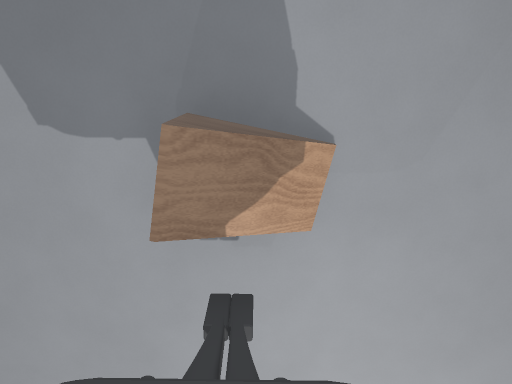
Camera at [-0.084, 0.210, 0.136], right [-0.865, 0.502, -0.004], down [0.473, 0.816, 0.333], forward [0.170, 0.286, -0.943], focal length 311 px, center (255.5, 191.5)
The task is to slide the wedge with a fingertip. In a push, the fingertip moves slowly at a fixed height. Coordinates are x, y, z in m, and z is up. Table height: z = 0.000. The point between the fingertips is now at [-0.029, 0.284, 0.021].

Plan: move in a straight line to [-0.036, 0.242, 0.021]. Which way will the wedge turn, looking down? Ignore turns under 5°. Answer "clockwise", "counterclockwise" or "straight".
clockwise

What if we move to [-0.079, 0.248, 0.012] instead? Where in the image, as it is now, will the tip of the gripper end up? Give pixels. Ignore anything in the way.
[291, 172]

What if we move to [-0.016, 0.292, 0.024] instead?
[216, 328]

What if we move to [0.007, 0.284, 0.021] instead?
[166, 332]

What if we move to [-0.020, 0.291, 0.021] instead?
[223, 319]
